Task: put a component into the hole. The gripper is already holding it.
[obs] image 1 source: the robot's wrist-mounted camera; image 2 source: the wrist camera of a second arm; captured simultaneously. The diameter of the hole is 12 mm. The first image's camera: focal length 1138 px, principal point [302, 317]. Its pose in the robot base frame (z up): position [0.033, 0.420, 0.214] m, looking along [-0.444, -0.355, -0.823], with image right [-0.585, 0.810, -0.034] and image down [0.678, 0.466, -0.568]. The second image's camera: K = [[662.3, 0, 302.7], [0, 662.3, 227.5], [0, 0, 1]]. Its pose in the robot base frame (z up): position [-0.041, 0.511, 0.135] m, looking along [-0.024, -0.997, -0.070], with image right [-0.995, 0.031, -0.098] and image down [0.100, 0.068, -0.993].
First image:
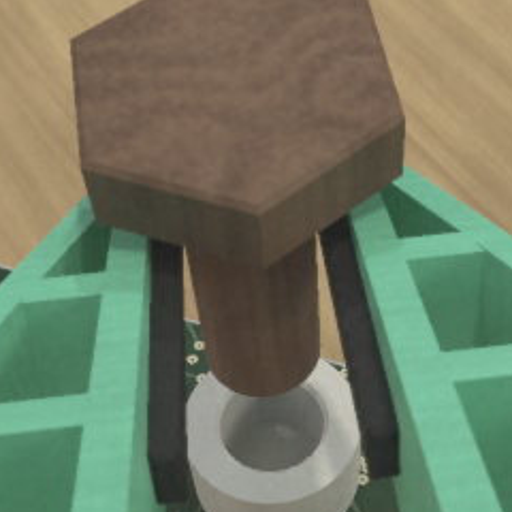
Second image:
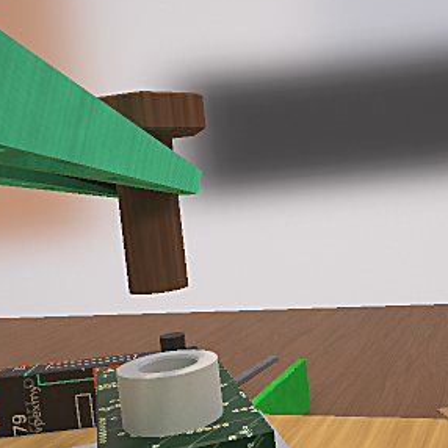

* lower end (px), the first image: [263, 347]
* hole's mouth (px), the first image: [271, 421]
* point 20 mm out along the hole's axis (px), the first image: [260, 322]
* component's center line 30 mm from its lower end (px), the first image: [239, 145]
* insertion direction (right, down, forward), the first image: [0.03, 0.57, 0.82]
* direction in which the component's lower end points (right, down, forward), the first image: [0.03, 0.57, 0.82]
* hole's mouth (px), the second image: [167, 363]
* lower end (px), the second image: [159, 289]
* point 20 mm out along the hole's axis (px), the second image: [156, 266]
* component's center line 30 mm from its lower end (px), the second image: [142, 141]
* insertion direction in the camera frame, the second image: [0.10, 0.99, 0.07]
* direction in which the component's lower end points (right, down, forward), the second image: [0.10, 0.99, 0.07]
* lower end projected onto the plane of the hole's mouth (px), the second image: [167, 363]
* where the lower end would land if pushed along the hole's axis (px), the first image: [271, 421]
